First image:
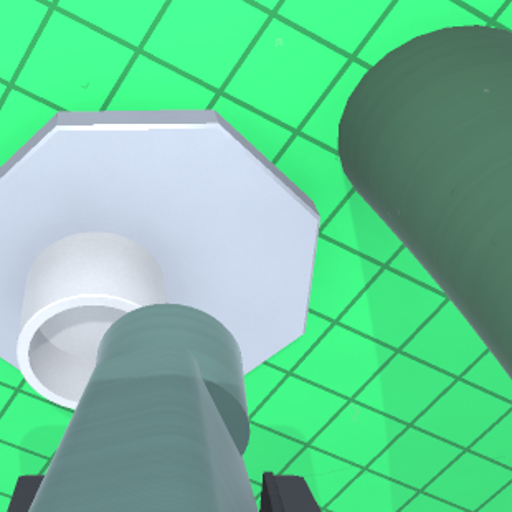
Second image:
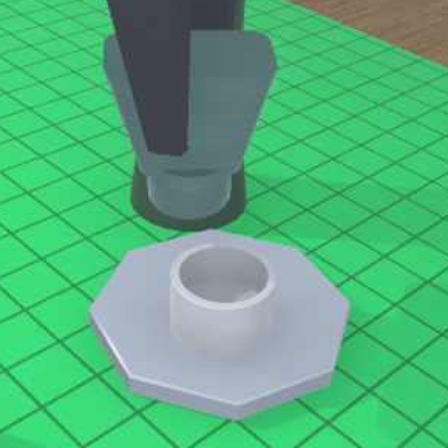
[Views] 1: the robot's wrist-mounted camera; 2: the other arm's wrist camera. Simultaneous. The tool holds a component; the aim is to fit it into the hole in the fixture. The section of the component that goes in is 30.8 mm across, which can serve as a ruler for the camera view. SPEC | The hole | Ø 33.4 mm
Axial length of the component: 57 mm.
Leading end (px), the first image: (168, 356)
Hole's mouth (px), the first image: (94, 356)
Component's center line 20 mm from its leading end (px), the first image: (168, 435)
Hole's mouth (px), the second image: (223, 273)
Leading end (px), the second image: (189, 194)
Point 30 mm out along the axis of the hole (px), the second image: (228, 206)
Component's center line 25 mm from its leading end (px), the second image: (189, 137)
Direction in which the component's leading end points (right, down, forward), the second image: [-0.04, 0.70, 0.71]
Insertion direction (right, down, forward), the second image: [-0.06, 0.75, 0.66]
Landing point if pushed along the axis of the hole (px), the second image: (188, 237)
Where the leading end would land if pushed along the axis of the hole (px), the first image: (162, 294)

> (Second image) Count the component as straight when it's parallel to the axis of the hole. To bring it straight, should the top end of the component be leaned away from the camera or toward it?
Lean it 4 degrees away from the camera.

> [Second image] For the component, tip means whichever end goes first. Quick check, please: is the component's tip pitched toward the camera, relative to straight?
No

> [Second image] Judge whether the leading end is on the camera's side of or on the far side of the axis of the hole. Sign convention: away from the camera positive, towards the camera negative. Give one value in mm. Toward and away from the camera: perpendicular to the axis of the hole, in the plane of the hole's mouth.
21.7

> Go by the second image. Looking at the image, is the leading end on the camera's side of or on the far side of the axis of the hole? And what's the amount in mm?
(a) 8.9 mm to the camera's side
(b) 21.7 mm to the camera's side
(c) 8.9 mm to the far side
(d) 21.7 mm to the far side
d

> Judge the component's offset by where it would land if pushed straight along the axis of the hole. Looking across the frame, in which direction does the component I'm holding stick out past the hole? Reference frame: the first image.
To the right.

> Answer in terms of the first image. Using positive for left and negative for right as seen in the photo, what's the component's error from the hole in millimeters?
-17.4 mm
